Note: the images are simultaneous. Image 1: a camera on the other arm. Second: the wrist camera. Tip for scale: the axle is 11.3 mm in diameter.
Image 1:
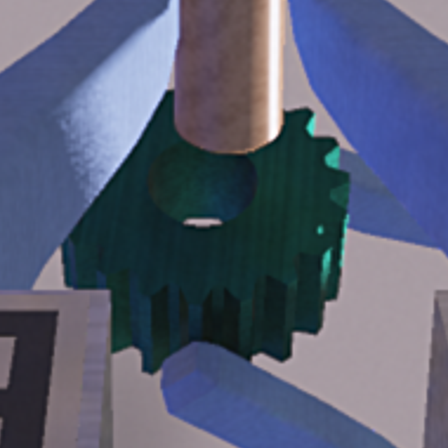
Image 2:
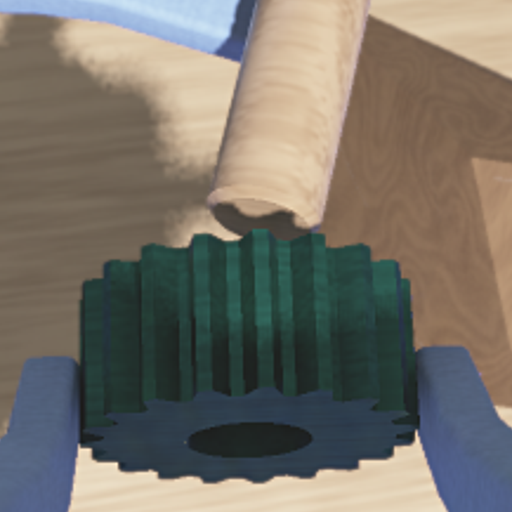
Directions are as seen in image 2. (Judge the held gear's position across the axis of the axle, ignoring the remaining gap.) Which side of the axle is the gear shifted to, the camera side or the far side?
The far side, 3 mm.
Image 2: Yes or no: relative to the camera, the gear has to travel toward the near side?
Yes
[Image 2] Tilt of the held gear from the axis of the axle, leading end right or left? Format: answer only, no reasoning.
left
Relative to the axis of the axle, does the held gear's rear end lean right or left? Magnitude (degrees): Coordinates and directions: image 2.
14° right
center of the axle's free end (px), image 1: (227, 127)
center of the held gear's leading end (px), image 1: (202, 180)
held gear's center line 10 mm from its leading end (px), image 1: (202, 236)
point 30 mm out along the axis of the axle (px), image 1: (226, 342)
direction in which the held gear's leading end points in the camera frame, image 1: [-0.01, -0.73, -0.68]
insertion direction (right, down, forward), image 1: [-0.01, -0.88, -0.48]
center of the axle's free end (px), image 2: (261, 221)
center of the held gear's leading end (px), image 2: (243, 297)
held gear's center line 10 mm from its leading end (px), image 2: (247, 395)
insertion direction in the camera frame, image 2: [0.23, -0.93, 0.28]
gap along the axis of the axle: 7 mm
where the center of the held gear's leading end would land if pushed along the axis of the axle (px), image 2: (258, 233)
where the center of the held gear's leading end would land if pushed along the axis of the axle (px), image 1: (202, 127)
